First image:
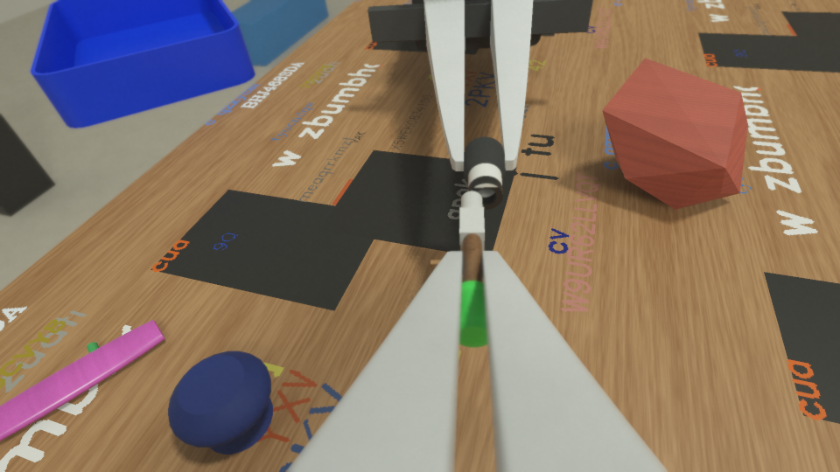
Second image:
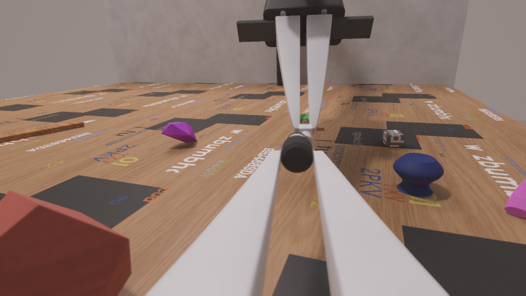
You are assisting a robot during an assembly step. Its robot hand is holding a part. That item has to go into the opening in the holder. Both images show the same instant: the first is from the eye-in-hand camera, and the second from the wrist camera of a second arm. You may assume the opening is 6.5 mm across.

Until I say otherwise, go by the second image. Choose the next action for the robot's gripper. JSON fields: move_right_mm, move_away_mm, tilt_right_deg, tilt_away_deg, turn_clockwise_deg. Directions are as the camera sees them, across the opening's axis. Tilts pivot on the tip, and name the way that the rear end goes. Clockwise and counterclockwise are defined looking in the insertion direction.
{"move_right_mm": -4.2, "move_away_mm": -0.2, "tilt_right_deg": 0, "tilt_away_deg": 0, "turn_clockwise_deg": 0}
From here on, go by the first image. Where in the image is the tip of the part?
[471, 198]
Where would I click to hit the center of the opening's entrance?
[485, 197]
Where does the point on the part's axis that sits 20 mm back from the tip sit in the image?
[472, 246]
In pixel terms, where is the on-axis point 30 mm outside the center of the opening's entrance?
[489, 272]
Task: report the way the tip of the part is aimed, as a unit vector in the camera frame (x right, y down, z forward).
[0.07, -0.71, 0.70]
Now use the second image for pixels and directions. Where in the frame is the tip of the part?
[305, 141]
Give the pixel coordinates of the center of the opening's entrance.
[297, 142]
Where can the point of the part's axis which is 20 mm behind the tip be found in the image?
[304, 131]
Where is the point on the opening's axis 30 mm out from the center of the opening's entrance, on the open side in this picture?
[297, 127]
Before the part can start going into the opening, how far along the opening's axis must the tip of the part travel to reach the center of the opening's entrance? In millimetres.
0.7 mm
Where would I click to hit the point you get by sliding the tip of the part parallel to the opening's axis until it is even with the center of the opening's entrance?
[305, 142]
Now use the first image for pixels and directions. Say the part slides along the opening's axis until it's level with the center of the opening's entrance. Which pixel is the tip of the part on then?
[471, 197]
